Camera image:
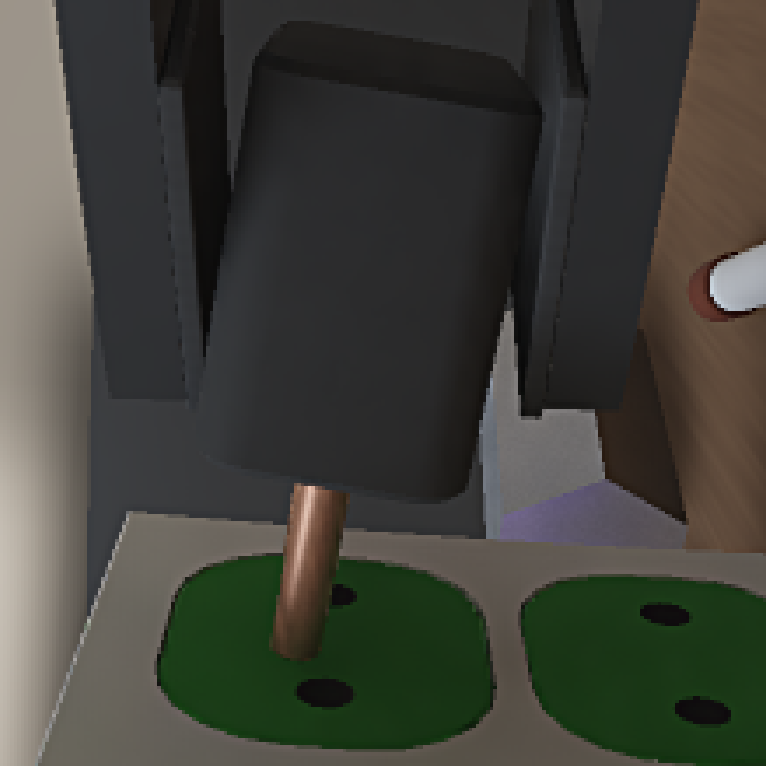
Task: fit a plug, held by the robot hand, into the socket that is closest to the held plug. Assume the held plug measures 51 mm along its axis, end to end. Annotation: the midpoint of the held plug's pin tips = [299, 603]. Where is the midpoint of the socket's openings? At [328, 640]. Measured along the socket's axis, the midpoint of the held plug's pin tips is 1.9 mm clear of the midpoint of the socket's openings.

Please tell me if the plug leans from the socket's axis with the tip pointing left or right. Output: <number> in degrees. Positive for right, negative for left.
-6
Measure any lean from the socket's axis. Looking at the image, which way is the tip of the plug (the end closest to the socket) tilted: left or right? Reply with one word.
left
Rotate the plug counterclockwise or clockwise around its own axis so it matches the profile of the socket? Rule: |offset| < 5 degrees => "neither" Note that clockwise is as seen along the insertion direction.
neither
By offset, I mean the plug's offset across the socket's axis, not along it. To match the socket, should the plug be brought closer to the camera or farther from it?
Closer
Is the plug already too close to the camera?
No
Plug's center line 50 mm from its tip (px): [398, 64]
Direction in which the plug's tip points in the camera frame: [-0.18, 0.95, 0.25]
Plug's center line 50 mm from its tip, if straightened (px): [339, 57]
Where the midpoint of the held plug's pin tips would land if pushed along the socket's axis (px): [298, 621]
